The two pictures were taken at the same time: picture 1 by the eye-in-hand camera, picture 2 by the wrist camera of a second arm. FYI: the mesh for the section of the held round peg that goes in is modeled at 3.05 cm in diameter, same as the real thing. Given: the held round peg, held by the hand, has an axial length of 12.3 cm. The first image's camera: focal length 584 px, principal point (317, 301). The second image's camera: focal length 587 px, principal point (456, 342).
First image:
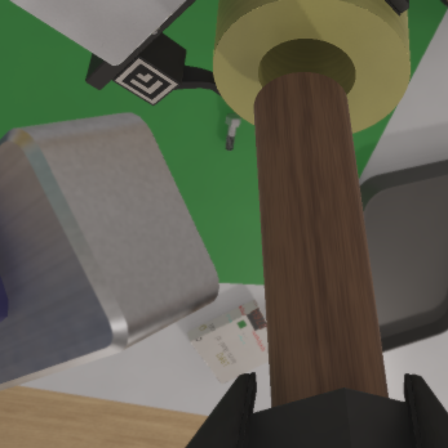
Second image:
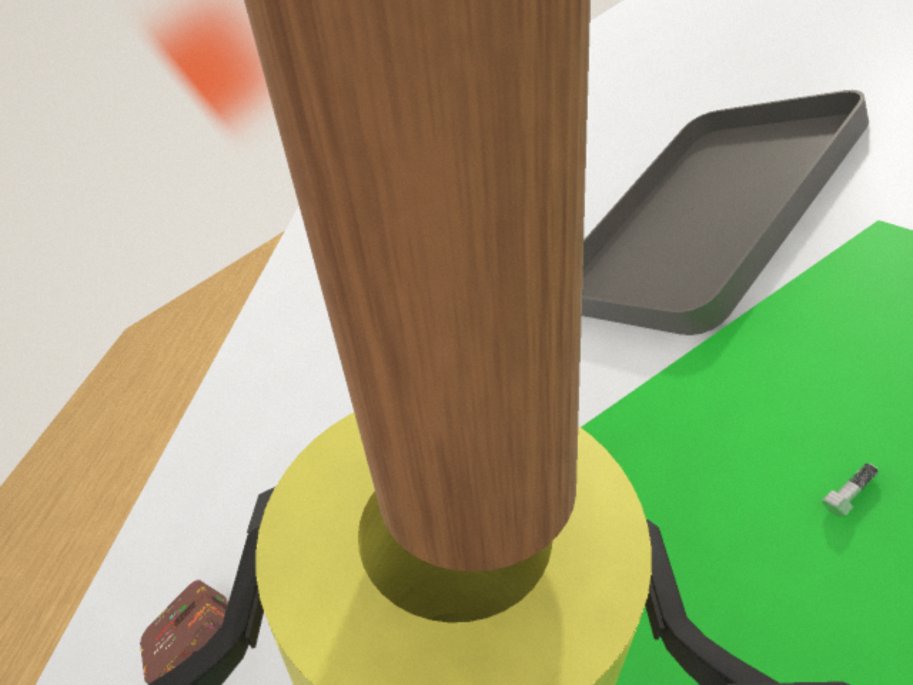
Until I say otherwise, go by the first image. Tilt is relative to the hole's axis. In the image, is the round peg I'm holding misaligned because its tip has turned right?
No
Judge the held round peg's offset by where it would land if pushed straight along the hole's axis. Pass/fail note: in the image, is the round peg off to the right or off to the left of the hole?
Off to the left
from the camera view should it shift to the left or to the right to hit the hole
to the right
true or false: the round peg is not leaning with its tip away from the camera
false
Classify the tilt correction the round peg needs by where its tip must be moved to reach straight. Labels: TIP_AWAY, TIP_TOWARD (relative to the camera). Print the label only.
TIP_TOWARD
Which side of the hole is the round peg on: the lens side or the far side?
the far side
